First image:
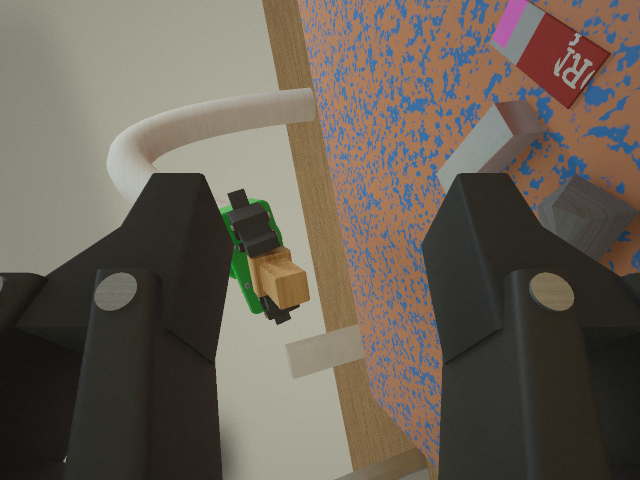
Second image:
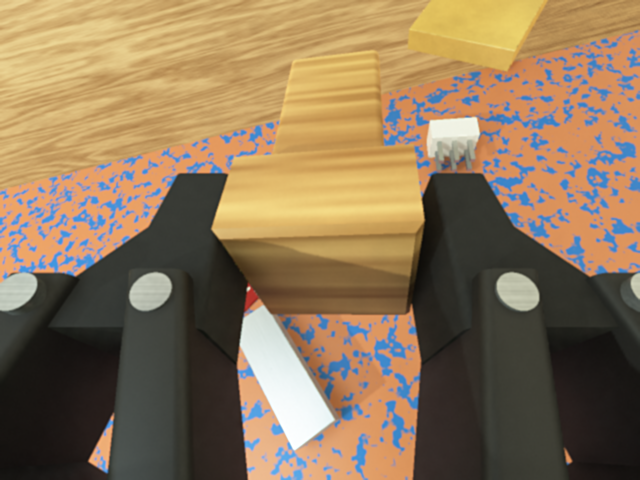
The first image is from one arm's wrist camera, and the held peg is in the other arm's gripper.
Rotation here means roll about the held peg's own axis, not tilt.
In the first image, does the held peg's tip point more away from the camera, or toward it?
toward

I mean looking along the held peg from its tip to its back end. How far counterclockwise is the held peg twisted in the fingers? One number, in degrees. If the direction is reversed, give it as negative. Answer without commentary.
-9

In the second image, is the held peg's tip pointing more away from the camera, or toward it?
away

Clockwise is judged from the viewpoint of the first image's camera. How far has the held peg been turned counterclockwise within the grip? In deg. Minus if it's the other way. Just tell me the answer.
-9

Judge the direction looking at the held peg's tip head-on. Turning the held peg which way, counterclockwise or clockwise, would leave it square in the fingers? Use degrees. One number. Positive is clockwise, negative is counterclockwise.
-9

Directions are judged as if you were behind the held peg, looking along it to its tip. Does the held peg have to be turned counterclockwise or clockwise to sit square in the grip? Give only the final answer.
clockwise
